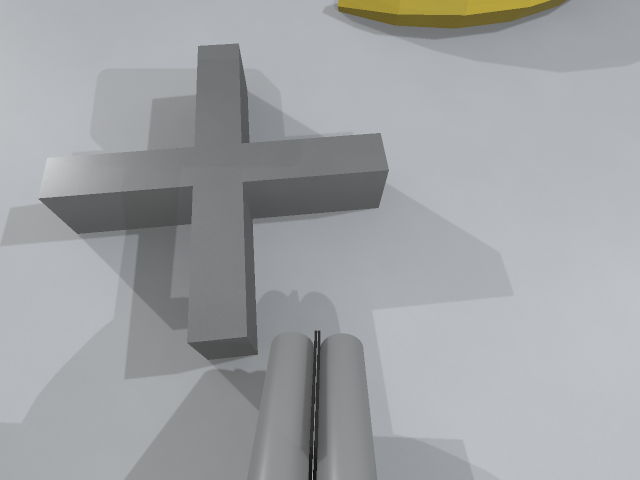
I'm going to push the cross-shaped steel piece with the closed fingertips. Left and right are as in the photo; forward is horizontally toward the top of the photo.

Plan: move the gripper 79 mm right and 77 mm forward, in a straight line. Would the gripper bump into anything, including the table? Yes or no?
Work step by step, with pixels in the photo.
Path of the gripper's tip: (316, 358) to (539, 137)
Height above the table: 16 mm to 16 mm
Nothing is in the way.
Answer: No

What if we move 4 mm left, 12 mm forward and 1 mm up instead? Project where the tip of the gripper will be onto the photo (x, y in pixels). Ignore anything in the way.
(303, 314)

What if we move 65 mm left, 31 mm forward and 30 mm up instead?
(45, 198)

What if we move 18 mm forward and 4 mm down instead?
(316, 297)

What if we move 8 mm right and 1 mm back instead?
(347, 361)

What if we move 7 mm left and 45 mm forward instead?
(294, 213)

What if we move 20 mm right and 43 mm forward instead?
(379, 219)

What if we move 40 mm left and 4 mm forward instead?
(171, 342)
